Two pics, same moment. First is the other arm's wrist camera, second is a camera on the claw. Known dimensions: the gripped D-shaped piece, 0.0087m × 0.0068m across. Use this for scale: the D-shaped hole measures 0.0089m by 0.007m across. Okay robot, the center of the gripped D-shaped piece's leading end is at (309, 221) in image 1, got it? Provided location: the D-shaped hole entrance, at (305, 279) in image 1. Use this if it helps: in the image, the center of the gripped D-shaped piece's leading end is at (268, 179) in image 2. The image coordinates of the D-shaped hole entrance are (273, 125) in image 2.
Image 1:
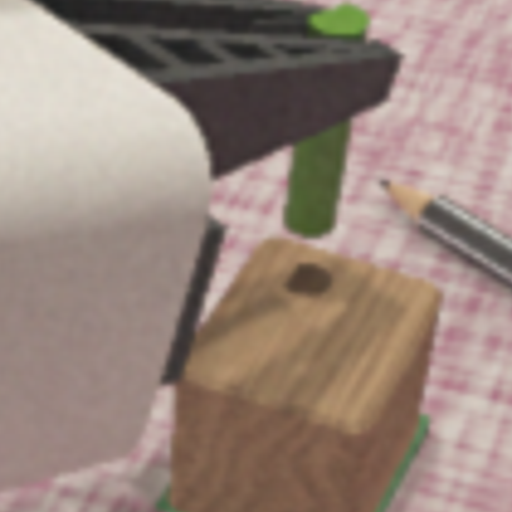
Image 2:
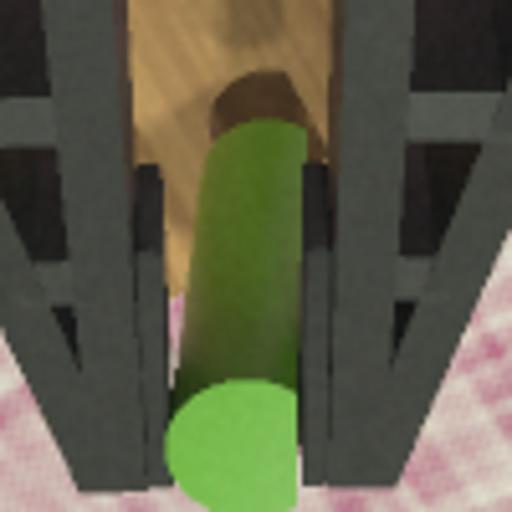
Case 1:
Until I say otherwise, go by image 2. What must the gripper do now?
Swing the gripped D-shaped piece's rear end 2.7° right, pivoting on its tip. Twist it 25.7° counterclockwise, as seen from its rear end. Move the gripped D-shaped piece 1.4 mm away from the camera. Then push it straight in.
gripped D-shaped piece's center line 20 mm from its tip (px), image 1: (325, 113)
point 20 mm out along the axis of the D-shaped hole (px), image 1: (317, 175)
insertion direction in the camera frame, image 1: [-0.04, 0.69, 0.72]
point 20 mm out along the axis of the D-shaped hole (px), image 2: (280, 247)
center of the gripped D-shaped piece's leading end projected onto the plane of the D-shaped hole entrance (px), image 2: (265, 108)
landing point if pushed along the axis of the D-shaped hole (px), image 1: (301, 283)

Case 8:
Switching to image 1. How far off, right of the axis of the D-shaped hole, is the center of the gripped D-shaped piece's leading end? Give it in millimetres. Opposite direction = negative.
-0.5
